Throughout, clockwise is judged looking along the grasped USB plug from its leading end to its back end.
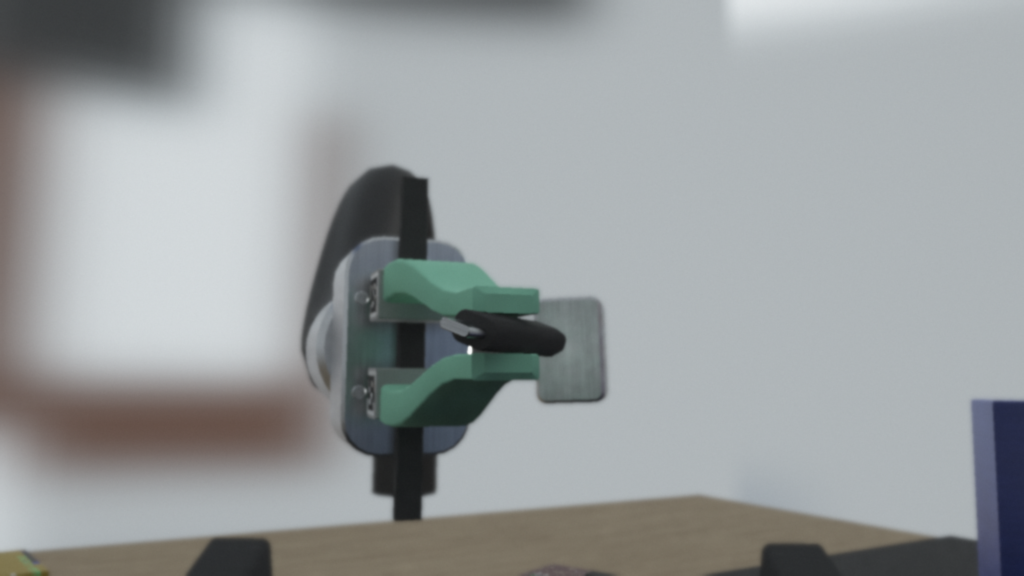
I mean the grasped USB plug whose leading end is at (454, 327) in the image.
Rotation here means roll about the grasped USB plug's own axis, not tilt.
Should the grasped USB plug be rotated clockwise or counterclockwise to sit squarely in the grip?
Counterclockwise
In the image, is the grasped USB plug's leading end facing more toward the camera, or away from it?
Toward
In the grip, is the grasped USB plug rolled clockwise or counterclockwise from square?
Clockwise
